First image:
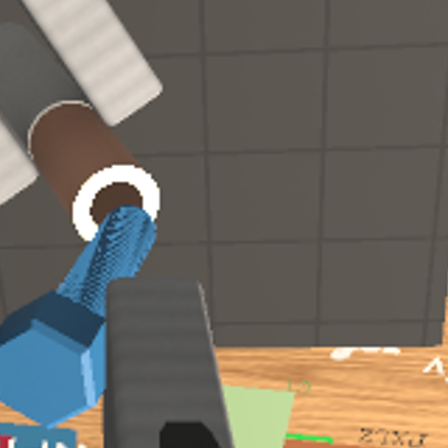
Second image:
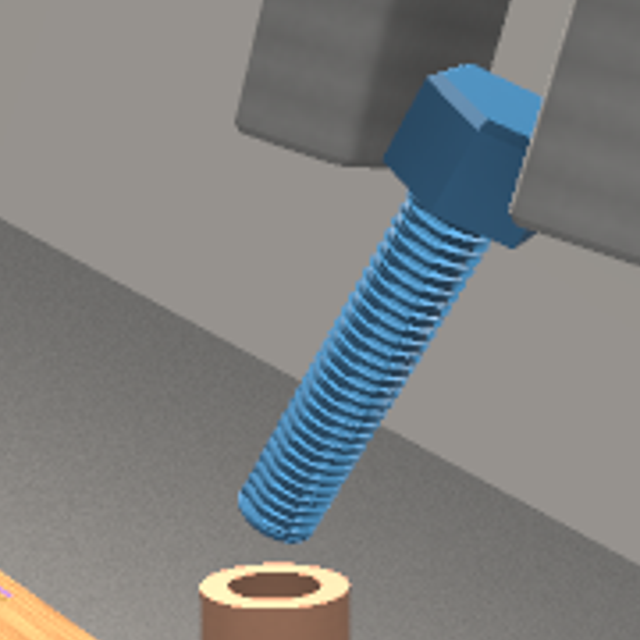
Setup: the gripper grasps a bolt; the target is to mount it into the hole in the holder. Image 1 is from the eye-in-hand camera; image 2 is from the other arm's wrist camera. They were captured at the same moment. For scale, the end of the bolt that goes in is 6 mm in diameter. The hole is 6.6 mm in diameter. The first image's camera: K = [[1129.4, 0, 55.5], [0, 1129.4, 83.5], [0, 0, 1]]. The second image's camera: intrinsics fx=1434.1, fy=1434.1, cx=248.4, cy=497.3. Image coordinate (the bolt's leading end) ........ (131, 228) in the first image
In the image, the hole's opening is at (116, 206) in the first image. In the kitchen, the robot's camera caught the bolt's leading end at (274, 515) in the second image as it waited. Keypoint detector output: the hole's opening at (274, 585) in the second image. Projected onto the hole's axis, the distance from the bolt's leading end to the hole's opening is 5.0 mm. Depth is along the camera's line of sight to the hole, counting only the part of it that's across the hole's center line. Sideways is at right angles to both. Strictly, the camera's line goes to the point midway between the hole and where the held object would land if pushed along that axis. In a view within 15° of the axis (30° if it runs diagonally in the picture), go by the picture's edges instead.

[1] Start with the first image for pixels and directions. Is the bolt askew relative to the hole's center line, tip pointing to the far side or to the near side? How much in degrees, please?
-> far side, 24°
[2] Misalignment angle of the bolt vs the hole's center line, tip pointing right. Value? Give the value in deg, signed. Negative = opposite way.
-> 26
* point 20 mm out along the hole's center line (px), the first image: (182, 297)
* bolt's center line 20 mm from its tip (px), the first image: (80, 311)
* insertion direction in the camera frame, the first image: [-0.28, -0.35, 0.89]
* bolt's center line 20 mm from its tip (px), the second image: (411, 282)
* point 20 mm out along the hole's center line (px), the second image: (269, 298)
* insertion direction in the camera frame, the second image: [0.02, 0.97, 0.24]
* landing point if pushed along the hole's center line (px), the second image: (275, 584)
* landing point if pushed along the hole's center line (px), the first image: (116, 207)
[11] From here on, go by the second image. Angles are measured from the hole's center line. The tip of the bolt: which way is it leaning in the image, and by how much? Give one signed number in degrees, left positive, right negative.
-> 26°
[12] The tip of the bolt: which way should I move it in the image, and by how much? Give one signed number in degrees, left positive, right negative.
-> -26°
